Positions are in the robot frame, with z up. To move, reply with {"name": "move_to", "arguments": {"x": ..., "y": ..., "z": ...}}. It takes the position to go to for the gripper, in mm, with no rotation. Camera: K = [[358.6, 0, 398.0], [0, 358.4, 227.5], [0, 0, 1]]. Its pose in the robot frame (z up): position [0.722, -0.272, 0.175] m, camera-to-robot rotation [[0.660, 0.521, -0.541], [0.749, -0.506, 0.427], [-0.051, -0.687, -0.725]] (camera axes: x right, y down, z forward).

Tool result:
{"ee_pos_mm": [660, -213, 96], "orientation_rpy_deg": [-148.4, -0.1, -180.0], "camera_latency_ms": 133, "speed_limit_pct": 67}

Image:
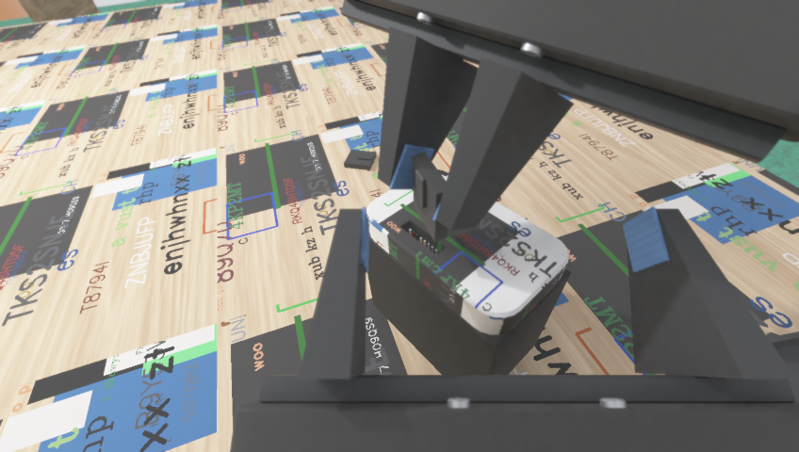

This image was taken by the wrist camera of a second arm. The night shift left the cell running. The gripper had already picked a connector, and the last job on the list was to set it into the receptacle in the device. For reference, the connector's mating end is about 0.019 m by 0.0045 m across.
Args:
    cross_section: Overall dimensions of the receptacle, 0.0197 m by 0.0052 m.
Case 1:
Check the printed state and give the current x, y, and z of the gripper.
[660, -213, 96]
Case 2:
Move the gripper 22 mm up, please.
{"name": "move_to", "arguments": {"x": 660, "y": -213, "z": 118}}
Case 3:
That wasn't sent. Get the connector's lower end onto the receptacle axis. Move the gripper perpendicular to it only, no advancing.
{"name": "move_to", "arguments": {"x": 657, "y": -213, "z": 96}}
